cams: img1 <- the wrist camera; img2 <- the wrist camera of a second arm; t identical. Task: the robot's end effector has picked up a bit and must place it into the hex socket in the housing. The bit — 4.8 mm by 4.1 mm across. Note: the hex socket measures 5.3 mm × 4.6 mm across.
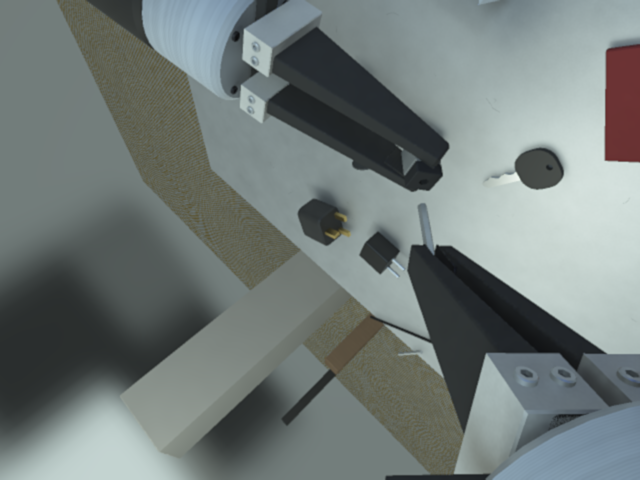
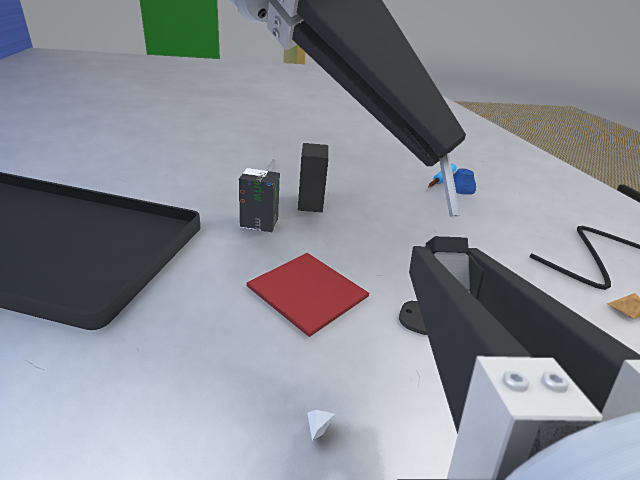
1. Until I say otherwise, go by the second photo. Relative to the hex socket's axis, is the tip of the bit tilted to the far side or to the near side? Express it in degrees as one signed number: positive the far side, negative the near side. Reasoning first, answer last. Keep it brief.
Tip at [455, 216]
20 mm back along its center line: [447, 174]
If it were straight, that would be at [453, 175]
The difference has a component of 1.9 px to the near side
At about 0.8 px/mm, that's 1.9 / 0.8 = 2.4 mm
Its back end leans asin(2.4 / 20) = 7° that way, so its tip points to the far side
Final answer: 7
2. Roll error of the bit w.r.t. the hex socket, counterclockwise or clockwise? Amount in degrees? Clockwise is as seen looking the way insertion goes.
Can't tell exactly from this view: somewhere between 29 degrees clockwise and 3 degrees counterclockwise. A closer look or another angle would help.
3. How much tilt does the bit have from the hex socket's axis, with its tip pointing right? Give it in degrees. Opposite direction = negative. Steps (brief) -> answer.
Tip at [455, 216]
20 mm back along its center line: [447, 174]
If it were straight, that would be at [453, 175]
The difference has a component of 6.1 px left
At about 2.26 px/mm, that's 6.1 / 2.26 = 2.7 mm
Its back end leans asin(2.7 / 20) = 8° that way, so its tip points right
Final answer: 8
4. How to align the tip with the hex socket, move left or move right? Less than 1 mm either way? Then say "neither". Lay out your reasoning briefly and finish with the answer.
Tip at [455, 216], hex socket at [445, 240]
Gap along the axis ≈ 11.3 mm
Pushed straight in, it lands at [456, 240]
Its miss has a component of 10.1 px right
Scale that way ≈ 2.34 px/mm
Offset = 10.1 / 2.34 = 4.3 mm
Final answer: left
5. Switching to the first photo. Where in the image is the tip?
[422, 205]
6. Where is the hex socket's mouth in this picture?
[423, 182]
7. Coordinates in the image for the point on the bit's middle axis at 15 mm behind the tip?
[425, 229]
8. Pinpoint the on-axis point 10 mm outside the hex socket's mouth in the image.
[426, 198]
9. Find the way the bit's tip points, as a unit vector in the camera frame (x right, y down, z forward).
[0.02, -0.81, 0.59]
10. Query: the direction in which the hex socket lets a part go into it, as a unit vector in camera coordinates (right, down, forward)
[0.00, -0.90, 0.44]
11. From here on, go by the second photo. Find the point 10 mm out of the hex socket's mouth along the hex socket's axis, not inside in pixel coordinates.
[445, 218]
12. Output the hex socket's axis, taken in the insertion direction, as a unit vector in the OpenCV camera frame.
[-0.04, 0.97, -0.22]
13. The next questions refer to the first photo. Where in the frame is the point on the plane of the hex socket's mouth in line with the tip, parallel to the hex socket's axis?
[419, 186]
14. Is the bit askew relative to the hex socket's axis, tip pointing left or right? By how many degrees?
2 degrees left
